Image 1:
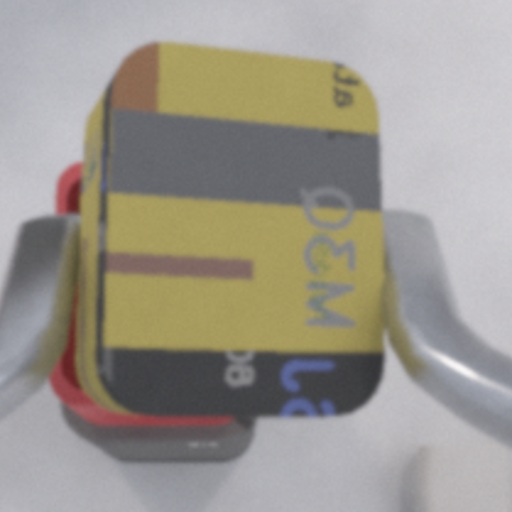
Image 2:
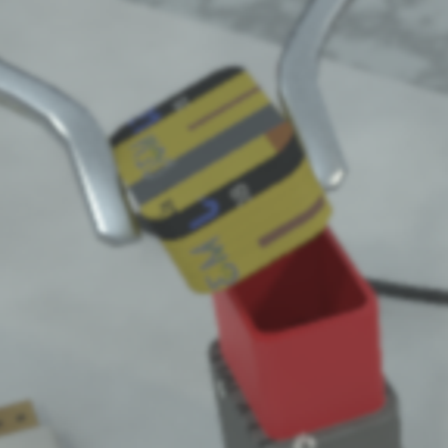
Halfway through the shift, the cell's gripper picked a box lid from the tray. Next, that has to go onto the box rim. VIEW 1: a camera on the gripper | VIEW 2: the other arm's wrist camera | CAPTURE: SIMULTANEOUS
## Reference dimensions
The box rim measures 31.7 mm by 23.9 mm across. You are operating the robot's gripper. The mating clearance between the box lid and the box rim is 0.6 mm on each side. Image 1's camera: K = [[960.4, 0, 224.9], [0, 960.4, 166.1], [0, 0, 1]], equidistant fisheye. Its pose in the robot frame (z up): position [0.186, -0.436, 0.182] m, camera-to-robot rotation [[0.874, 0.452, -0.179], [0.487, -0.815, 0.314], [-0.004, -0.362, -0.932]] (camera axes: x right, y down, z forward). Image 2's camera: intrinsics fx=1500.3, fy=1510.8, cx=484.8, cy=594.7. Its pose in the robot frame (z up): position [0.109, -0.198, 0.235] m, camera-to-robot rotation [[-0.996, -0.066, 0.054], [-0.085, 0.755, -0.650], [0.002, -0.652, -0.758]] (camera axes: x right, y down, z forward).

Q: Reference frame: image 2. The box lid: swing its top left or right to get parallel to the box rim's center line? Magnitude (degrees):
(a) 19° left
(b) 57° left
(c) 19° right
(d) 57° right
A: c

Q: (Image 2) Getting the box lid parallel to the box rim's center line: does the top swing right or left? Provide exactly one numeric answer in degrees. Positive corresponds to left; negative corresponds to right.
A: -19

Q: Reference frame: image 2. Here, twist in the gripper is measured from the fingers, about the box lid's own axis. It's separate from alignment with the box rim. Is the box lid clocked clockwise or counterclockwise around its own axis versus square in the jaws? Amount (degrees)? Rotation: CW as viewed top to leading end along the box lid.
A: Clockwise, 1°

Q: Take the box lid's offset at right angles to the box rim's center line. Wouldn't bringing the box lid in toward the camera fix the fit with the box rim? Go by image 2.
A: No

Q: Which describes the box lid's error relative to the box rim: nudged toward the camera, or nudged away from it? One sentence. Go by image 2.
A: It's nudged toward the camera.

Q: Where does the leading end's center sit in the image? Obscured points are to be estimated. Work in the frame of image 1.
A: (203, 252)

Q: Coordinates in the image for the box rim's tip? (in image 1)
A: (146, 279)

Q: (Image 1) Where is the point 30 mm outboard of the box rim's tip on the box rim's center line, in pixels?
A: (120, 199)

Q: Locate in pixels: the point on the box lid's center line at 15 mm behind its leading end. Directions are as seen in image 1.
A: (248, 230)

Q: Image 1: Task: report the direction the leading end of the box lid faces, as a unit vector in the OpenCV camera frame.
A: [-0.30, 0.22, 0.93]

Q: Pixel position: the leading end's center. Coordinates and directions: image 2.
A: (239, 215)

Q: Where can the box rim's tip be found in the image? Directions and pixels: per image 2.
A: (290, 276)

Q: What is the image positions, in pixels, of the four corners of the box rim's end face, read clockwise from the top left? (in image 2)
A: (199, 244), (320, 212), (385, 309), (256, 346)

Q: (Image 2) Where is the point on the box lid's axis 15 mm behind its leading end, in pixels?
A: (198, 143)

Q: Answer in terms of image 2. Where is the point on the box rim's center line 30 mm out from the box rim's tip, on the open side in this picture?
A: (272, 127)

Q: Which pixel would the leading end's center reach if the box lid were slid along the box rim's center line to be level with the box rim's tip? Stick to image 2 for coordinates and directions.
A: (249, 284)

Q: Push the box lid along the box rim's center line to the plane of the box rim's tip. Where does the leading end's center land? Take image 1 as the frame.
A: (206, 285)

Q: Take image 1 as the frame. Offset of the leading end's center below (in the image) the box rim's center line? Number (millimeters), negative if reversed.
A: 0.8
